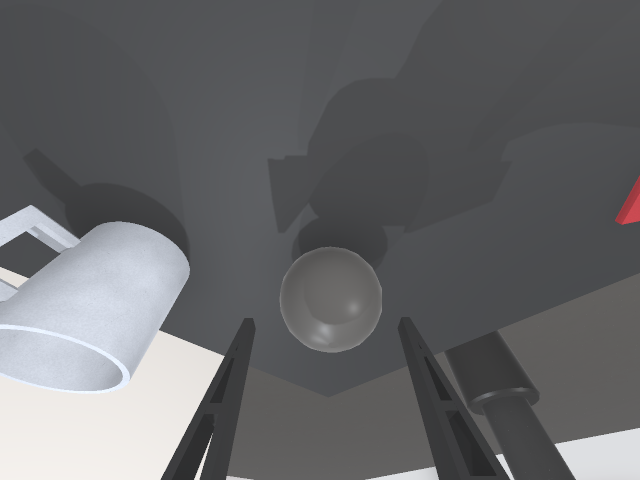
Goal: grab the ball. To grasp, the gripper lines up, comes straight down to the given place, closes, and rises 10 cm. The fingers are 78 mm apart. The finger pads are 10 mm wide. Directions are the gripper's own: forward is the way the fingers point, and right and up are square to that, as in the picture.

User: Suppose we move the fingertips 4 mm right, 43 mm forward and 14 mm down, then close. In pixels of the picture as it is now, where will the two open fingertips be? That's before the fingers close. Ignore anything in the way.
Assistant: (275, 280) and (384, 280)

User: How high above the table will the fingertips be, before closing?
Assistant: 19 mm

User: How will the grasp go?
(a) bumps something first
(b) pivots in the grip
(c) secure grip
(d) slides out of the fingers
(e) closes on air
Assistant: c

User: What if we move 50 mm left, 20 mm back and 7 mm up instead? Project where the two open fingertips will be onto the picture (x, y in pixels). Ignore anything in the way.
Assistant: (130, 355) and (305, 353)

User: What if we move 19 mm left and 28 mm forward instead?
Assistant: (232, 283) and (357, 283)

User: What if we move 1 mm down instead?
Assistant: (254, 324) and (398, 324)

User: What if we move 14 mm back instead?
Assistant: (248, 349) and (407, 348)
